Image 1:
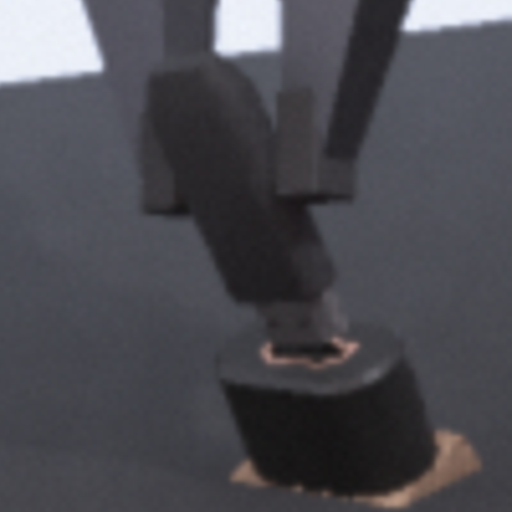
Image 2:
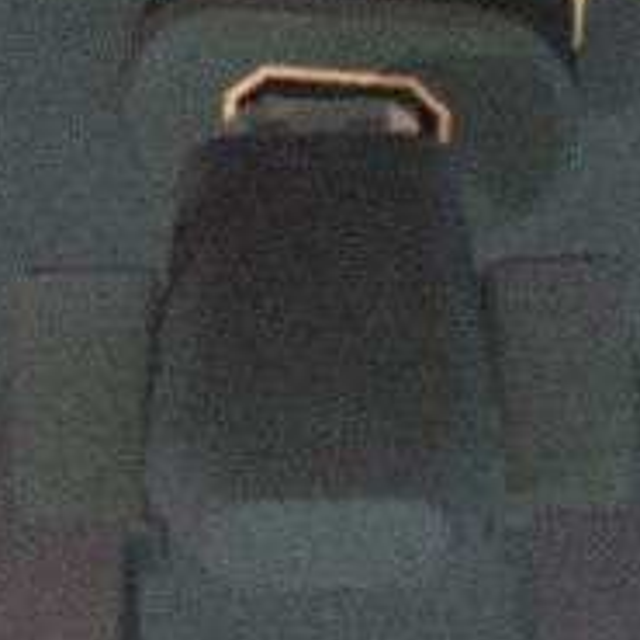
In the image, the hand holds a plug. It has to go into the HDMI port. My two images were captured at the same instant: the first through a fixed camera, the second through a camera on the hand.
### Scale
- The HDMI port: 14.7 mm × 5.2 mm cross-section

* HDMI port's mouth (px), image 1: (305, 351)
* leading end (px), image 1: (306, 338)
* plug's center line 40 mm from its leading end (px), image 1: (204, 110)
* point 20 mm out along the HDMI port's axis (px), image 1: (266, 241)
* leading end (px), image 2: (318, 129)
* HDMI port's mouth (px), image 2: (336, 114)
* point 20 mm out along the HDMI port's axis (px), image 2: (307, 246)
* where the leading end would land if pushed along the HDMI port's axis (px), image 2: (321, 114)
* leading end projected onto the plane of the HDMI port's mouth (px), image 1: (311, 351)

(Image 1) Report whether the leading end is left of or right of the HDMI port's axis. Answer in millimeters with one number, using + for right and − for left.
+0.8

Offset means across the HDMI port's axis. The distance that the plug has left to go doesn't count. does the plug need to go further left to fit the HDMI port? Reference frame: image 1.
yes

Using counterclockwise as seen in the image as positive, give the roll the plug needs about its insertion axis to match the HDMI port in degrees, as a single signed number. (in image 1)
-4

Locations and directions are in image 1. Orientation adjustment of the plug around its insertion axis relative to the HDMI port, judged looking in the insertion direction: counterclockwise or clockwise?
clockwise

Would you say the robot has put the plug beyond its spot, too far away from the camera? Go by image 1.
No

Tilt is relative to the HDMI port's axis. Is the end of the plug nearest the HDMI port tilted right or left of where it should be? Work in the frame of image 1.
right

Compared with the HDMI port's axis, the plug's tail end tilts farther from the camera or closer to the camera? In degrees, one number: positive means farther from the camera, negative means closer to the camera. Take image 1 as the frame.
+5
